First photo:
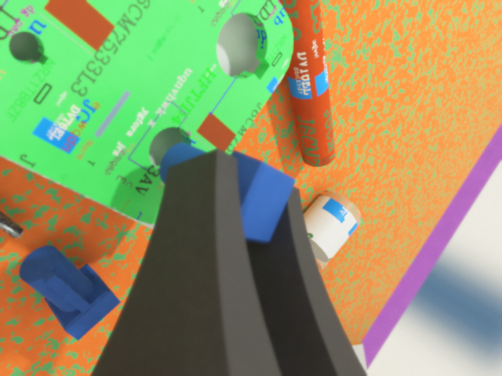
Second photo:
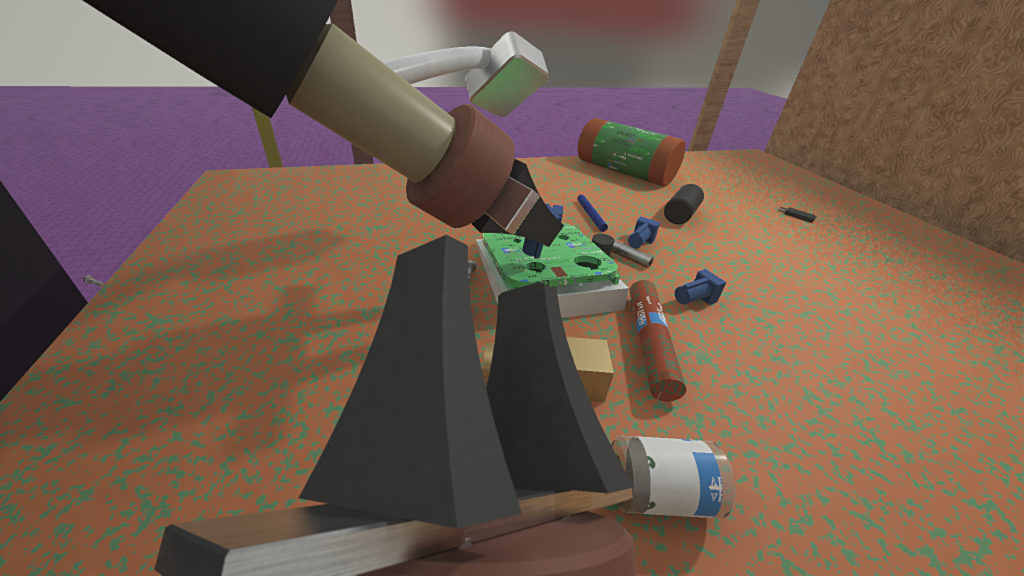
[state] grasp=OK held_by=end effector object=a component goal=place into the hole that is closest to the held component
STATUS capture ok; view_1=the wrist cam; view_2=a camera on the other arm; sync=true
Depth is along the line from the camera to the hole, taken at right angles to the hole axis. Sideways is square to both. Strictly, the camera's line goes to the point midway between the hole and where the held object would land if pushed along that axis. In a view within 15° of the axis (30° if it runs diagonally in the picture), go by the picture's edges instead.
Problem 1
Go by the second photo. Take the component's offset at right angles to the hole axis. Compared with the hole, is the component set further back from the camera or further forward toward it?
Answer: Further back
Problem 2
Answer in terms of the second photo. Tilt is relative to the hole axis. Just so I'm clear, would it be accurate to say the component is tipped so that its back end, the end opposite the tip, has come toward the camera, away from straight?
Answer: Yes
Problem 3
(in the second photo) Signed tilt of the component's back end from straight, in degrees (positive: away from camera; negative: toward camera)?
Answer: -8°
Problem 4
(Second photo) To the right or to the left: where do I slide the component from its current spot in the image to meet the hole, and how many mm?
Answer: To the right, 3.4 mm
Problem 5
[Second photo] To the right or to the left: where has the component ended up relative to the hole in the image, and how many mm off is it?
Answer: To the left, 3.4 mm
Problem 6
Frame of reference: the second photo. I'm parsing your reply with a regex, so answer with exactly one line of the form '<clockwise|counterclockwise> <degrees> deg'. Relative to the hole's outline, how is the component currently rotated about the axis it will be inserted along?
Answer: counterclockwise 10 deg
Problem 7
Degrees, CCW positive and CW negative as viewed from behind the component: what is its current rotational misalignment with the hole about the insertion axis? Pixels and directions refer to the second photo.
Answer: 10°
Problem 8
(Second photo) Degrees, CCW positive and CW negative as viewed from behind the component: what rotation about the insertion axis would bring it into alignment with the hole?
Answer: -10°
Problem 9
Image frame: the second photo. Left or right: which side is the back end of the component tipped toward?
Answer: Right
